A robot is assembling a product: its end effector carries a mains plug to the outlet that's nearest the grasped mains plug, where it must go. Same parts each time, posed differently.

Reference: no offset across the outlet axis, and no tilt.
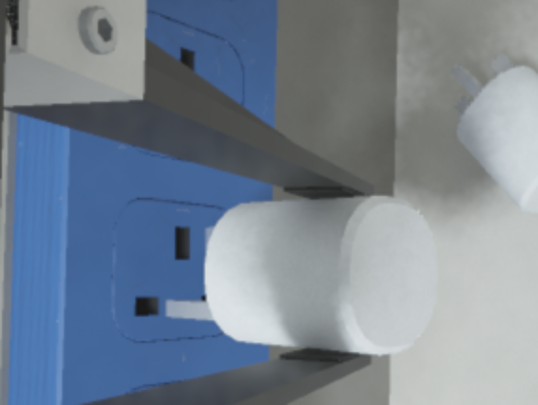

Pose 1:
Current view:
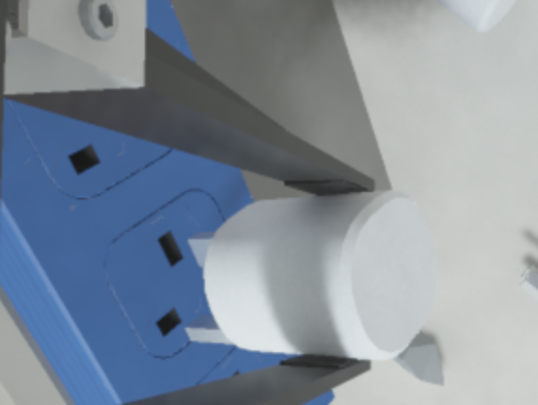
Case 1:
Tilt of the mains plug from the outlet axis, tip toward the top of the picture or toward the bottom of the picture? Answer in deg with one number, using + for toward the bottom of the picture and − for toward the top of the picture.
+1
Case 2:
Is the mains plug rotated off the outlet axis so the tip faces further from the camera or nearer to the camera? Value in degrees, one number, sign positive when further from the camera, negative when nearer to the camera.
-1
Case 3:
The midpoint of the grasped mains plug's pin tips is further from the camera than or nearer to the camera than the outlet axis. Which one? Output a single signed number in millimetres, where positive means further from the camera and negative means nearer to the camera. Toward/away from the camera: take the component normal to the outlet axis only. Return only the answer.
-3.5
